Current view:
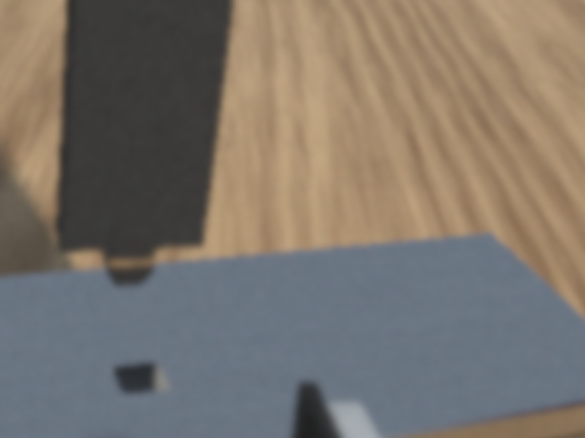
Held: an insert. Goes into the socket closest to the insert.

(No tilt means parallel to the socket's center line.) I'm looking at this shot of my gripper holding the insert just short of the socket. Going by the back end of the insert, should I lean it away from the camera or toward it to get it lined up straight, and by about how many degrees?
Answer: Away from the camera, 6°
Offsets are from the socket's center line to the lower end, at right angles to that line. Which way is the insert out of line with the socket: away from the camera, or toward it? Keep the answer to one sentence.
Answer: It is out of line away from the camera.
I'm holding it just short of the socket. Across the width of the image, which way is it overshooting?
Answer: To the left.
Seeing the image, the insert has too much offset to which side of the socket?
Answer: The left
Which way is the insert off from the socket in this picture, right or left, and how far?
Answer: Left, 2.3 mm
